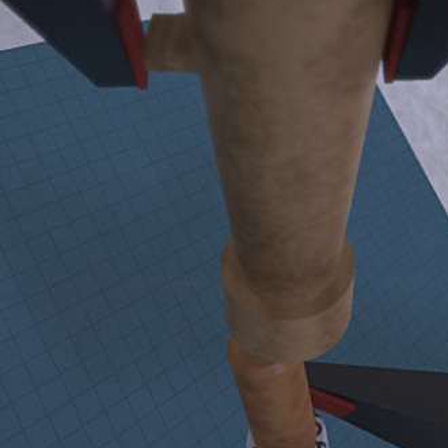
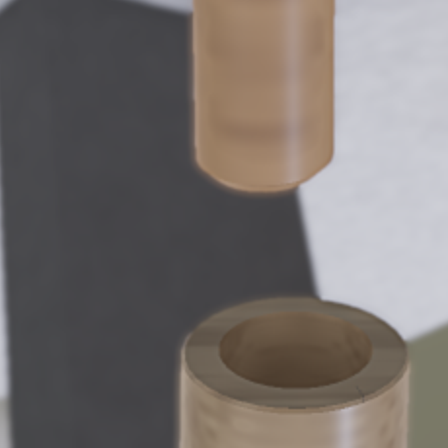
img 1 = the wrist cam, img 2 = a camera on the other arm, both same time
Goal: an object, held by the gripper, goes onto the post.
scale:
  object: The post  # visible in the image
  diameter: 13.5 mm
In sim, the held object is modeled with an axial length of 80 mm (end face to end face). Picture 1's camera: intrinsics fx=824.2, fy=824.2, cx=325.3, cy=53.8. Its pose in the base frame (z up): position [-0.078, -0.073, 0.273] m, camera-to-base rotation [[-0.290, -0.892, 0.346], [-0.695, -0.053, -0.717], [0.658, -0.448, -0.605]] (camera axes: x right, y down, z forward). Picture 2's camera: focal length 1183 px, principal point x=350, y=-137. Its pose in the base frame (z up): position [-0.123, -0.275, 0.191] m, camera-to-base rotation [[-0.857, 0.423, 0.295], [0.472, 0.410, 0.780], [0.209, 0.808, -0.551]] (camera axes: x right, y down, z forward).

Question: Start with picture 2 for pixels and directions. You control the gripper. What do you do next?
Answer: Swing the object's tail end 6.6 deg further from the camera, pivoting on its leading end. Move the object 2.9 mm to the left and 6.8 mm further from the camera. Then guide it straight on.
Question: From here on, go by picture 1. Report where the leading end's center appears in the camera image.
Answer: x=288, y=306
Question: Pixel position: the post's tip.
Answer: x=261, y=341
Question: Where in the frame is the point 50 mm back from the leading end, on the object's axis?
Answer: x=288, y=83
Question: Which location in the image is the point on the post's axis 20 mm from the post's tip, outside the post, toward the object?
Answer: x=245, y=277
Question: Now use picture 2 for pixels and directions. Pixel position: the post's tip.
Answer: x=265, y=166
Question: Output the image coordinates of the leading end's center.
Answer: x=296, y=347
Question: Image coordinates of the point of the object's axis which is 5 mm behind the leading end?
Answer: x=294, y=397
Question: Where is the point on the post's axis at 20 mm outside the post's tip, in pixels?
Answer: x=266, y=348
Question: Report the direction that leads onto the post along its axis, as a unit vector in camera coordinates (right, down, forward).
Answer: [0.01, -0.98, -0.21]
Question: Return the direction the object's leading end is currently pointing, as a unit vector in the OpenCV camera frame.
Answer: [0.03, -1.00, -0.09]
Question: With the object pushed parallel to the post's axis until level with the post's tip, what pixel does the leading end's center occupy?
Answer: x=295, y=199
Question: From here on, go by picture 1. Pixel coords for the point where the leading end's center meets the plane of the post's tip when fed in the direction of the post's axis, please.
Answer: x=297, y=353
